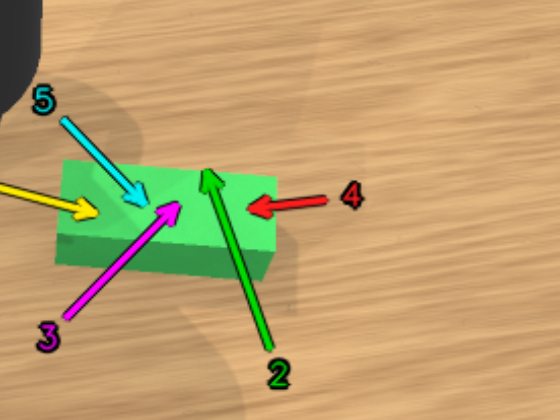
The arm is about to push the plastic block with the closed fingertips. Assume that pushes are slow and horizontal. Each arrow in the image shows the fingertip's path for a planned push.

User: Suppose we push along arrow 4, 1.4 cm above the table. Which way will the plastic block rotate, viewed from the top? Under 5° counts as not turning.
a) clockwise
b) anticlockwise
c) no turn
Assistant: c

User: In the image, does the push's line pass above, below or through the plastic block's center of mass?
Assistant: Through it

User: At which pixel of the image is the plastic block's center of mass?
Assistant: (163, 221)

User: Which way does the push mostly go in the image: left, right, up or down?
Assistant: left

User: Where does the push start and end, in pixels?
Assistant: From (324, 200) to (252, 208)
